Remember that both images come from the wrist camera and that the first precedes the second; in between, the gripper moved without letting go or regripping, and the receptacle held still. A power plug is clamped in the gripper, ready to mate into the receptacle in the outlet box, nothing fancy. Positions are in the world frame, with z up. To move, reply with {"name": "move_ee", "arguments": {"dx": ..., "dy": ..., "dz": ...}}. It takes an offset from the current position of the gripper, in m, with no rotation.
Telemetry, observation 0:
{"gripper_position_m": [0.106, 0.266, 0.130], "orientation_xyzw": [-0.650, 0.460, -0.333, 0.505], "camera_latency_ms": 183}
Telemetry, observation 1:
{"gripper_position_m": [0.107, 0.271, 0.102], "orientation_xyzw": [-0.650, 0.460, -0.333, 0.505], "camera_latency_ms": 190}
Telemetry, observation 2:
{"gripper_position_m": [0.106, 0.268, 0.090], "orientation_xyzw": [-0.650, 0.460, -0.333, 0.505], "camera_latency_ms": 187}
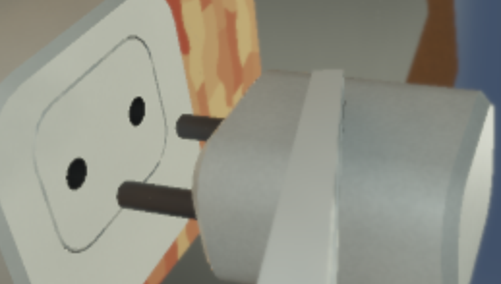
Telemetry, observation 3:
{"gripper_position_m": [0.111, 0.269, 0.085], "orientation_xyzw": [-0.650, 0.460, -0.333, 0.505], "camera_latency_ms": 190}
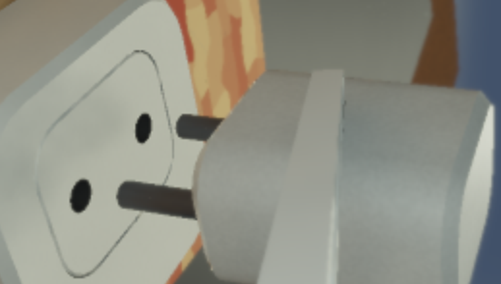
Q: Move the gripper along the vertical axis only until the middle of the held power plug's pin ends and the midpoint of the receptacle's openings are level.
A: {"name": "move_ee", "arguments": {"dx": 0.000, "dy": 0.000, "dz": -0.006}}
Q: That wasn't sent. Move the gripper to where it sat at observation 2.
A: {"name": "move_ee", "arguments": {"dx": -0.005, "dy": -0.001, "dz": 0.005}}
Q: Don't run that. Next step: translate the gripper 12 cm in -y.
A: {"name": "move_ee", "arguments": {"dx": 0.000, "dy": -0.120, "dz": 0.000}}
